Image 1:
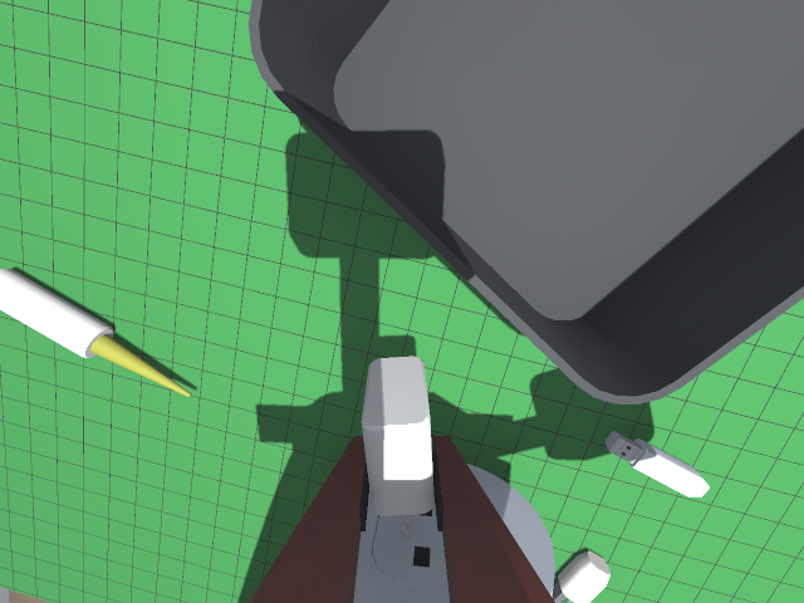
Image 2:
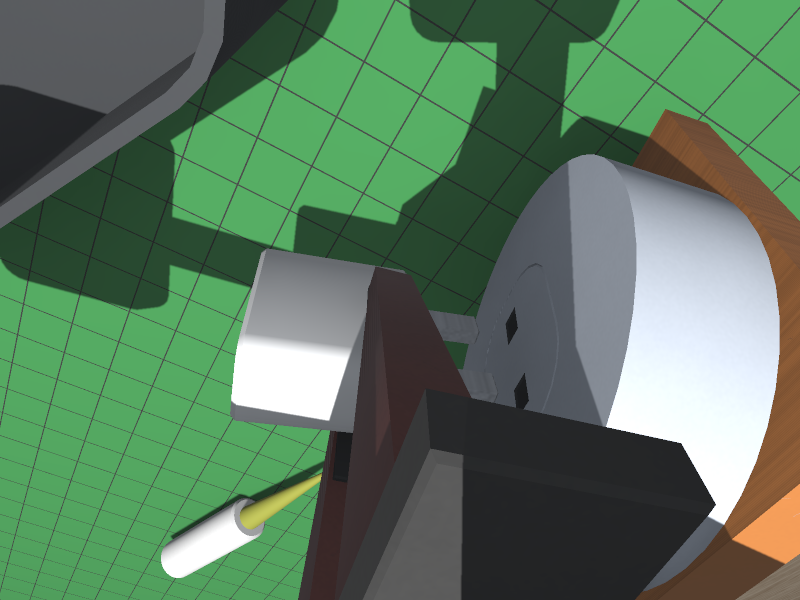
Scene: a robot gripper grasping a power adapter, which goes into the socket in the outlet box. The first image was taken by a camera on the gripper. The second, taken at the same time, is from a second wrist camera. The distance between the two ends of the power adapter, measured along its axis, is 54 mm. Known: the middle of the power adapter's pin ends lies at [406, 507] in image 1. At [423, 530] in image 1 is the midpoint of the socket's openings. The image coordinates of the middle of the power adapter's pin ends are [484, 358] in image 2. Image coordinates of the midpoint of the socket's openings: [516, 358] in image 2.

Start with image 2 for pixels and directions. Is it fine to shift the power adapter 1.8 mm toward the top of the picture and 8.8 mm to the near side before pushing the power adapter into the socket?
No. Tilt the power adapter's rear end 7 degrees toward the top of the picture and 3 degrees to the far side, pivoting on its tip. Roll it 6 degrees clockwise, as seen from its rear end. Then make that move, and push it straight in.
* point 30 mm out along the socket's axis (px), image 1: [425, 459]
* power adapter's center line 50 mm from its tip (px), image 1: [396, 395]
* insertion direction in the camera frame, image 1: [0.00, 0.96, 0.27]
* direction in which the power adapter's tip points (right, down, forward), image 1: [0.07, 0.93, 0.36]
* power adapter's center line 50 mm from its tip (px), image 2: [264, 328]
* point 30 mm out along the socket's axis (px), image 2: [383, 323]
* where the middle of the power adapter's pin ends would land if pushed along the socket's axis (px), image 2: [501, 362]
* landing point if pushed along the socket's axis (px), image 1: [406, 517]
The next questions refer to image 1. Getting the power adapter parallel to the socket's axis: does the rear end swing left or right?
right
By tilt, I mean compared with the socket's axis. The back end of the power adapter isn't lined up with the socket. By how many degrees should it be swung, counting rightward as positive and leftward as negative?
+4°
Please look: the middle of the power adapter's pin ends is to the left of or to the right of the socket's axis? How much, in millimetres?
left, 6.7 mm
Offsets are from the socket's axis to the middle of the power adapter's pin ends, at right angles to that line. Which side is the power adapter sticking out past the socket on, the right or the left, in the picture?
left
